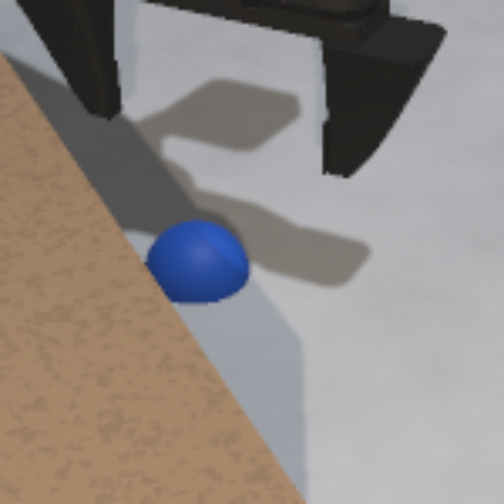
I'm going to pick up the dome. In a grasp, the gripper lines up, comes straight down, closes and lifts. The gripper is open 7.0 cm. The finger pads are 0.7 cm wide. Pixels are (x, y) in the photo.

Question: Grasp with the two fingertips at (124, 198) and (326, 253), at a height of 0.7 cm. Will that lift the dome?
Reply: No.
